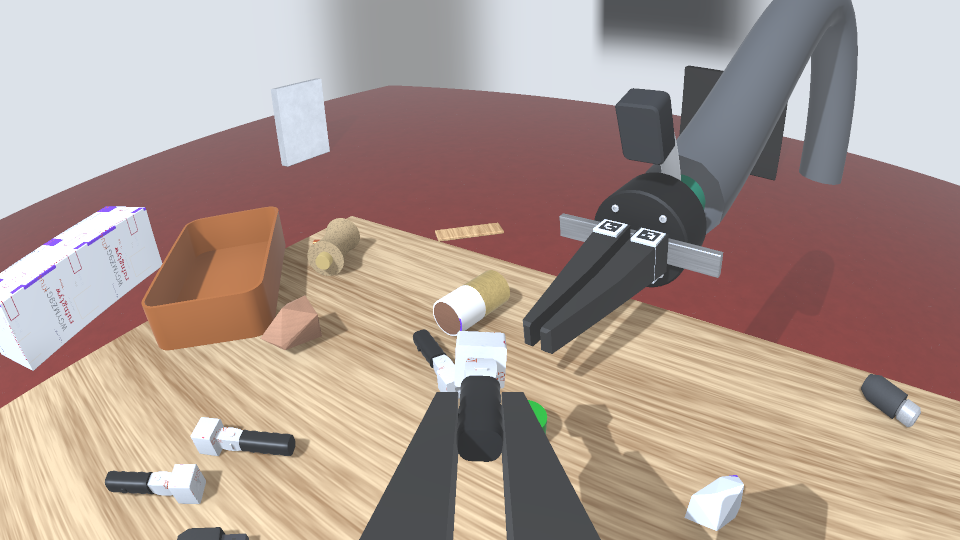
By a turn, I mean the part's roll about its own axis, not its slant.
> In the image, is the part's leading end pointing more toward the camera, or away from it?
away
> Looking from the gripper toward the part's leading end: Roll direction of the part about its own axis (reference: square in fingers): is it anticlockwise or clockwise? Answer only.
clockwise
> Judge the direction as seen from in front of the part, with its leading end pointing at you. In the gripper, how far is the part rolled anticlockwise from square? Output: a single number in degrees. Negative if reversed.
2.8
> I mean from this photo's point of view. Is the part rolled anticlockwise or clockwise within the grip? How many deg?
2.8° clockwise
